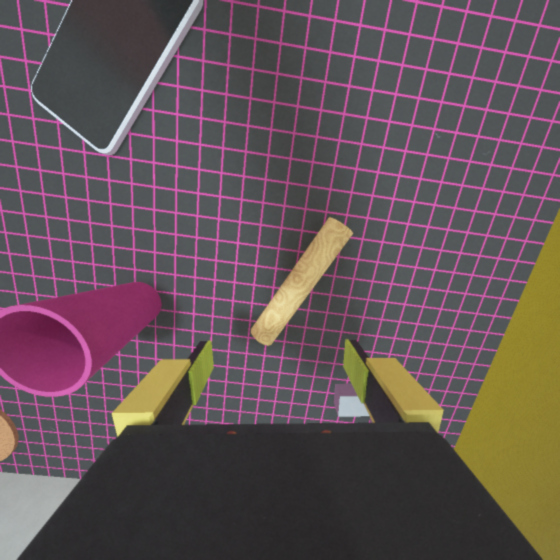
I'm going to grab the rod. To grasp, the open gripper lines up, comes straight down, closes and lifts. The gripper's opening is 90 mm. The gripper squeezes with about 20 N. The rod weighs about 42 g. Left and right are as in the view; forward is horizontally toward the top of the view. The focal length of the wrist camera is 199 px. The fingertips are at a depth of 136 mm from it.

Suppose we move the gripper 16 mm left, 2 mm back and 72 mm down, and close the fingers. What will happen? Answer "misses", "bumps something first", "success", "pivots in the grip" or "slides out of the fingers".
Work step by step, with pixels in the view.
Open fingertips: [219, 314] and [306, 313]
Their height above the table: 6 mm
Way in: clear.
The fingers overlap it by 20 mm from their tips.
Width at the pads: 43 mm
Once gripped, the pads press on it head-on.
Weight: about 42 g
Center of mass: [298, 284], 40 mm horizontally from the middle of where it's gripped
The pads can hold that.
Answer: success

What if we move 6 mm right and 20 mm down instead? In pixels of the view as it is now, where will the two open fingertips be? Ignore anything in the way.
[228, 338] and [343, 338]

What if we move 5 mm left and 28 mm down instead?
[217, 333] and [326, 333]

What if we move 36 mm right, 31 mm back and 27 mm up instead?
[264, 426] and [415, 424]

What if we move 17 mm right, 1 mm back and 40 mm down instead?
[246, 327] and [348, 326]

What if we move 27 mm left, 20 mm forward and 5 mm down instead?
[173, 323] and [305, 322]

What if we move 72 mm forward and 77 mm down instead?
[232, 241] and [324, 241]

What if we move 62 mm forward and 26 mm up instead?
[185, 272] and [370, 271]

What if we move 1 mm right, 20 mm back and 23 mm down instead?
[224, 359] and [333, 358]
